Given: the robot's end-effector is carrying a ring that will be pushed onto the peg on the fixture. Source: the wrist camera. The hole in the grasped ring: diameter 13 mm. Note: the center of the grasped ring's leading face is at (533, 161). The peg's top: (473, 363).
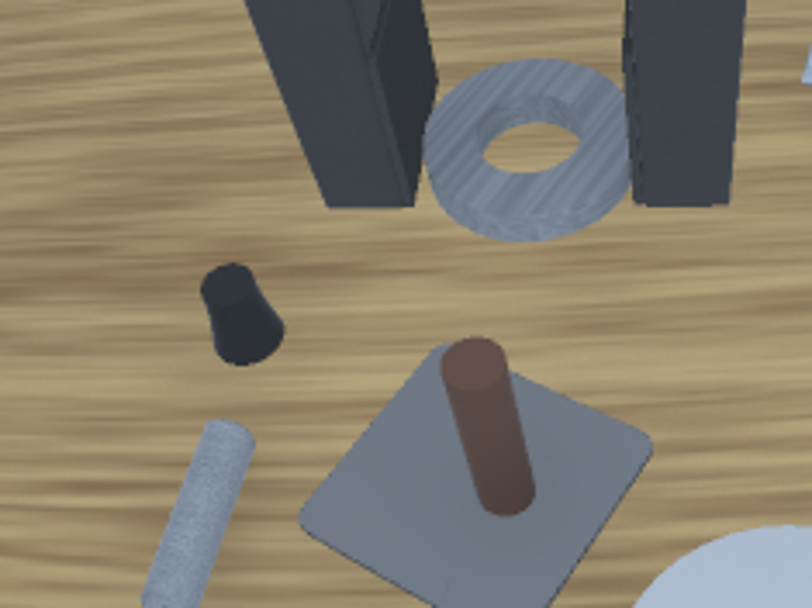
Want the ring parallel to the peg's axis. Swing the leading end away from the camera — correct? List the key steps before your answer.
If it were straight, the ring would be seen about 47° from end-on
It's seen about 43° from end-on
Its top leans 47 - 43 = 4° toward the camera, so its leading end points away from the camera
Answer: no
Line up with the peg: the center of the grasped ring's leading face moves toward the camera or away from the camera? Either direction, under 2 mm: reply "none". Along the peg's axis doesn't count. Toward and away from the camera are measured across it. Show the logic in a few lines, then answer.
Leading end at (533, 161), peg at (473, 363)
Gap along the axis ≈ 60.4 mm
Pushed straight on, it lands at (578, 439)
Its miss has a component of 95.4 px toward the camera
Scale that way ≈ 4.98 px/mm
Offset = 95.4 / 4.98 = 19.2 mm
Answer: away
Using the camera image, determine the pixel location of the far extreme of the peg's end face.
(468, 337)
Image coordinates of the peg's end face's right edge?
(506, 356)
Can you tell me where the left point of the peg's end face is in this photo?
(440, 370)
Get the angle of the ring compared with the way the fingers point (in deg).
0°
